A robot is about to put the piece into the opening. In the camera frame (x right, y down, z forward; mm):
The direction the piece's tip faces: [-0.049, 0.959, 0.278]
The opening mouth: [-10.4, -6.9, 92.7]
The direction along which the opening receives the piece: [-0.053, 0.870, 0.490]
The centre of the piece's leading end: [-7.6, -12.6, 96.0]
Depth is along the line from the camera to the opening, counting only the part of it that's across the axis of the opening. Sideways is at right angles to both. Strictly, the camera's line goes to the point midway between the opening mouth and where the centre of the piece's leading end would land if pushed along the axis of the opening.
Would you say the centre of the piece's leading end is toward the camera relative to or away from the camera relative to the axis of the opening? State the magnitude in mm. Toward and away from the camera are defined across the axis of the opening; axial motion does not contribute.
Away, 5.4 mm

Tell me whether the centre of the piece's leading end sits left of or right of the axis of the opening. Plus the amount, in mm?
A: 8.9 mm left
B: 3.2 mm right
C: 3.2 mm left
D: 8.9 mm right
B

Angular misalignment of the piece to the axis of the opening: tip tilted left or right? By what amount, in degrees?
Left, 1°

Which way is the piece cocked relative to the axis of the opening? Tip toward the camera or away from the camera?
Toward
